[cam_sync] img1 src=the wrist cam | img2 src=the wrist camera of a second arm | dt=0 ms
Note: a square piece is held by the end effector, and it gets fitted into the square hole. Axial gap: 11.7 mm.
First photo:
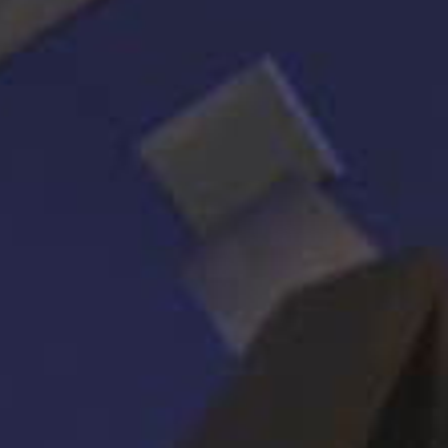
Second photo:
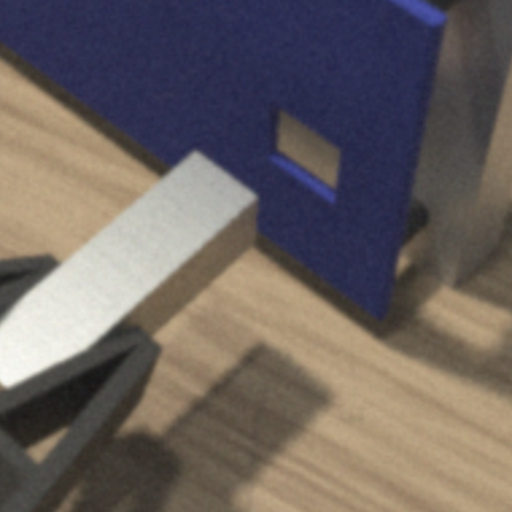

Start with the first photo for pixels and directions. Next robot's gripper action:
Shift the square piece 0.0016 m right and 0.0023 m toward the top of the picture. Then guide it straight in.
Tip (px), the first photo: (272, 267)
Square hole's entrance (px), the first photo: (240, 163)
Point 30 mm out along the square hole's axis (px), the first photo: (405, 350)
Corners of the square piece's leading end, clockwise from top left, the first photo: (167, 256), (297, 166), (372, 279), (248, 367)
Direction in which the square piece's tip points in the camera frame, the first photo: [-0.42, -0.36, 0.84]
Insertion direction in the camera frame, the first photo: [-0.41, -0.35, 0.84]
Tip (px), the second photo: (225, 198)
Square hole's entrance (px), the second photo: (302, 153)
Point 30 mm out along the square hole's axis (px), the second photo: (118, 323)
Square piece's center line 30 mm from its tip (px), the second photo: (26, 373)
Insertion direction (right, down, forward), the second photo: [0.69, -0.63, 0.36]
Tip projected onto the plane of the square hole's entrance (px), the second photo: (295, 134)
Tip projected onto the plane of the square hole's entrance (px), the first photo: (218, 201)

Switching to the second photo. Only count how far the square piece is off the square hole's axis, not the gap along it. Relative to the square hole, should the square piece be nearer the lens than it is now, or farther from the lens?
Farther
